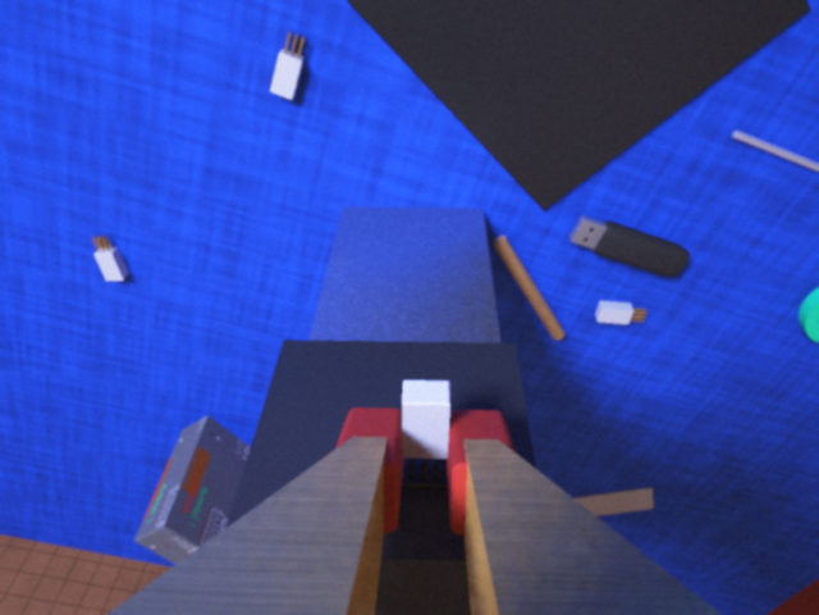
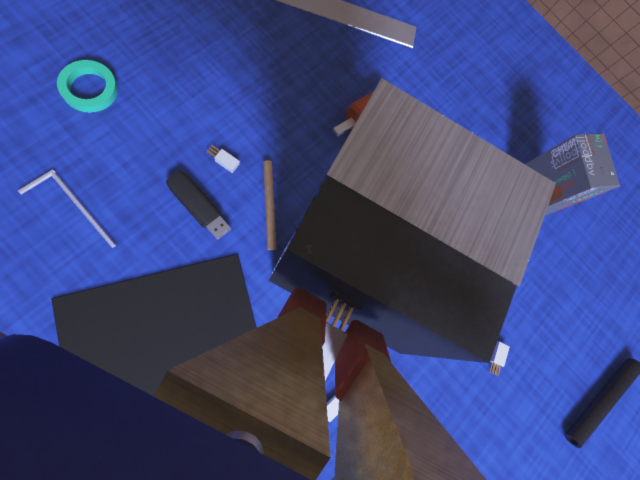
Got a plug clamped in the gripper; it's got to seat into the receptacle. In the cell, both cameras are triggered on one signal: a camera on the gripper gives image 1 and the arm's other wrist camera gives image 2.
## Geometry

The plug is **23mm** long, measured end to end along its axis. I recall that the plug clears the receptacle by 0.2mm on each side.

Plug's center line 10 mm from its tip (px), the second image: [329, 333]
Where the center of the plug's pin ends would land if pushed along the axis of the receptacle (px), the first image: [425, 471]
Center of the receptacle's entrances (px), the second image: [344, 303]
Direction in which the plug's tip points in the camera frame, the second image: [0.46, -0.84, 0.30]
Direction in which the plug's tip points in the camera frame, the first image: [0.01, 0.79, 0.61]
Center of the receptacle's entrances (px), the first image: [424, 471]
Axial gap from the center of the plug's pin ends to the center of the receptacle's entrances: 0.2 mm
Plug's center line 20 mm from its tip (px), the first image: [426, 404]
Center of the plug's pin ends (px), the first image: [425, 471]
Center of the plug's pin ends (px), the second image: [344, 303]
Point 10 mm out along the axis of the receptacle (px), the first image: [424, 440]

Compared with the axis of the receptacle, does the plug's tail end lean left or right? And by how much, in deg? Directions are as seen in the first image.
0 degrees

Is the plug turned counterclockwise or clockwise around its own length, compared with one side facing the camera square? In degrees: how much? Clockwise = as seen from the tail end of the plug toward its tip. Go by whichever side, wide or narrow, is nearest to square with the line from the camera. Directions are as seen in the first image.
0 degrees
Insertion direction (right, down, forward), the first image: [0.01, 0.79, 0.61]
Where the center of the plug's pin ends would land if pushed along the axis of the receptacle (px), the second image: [344, 303]
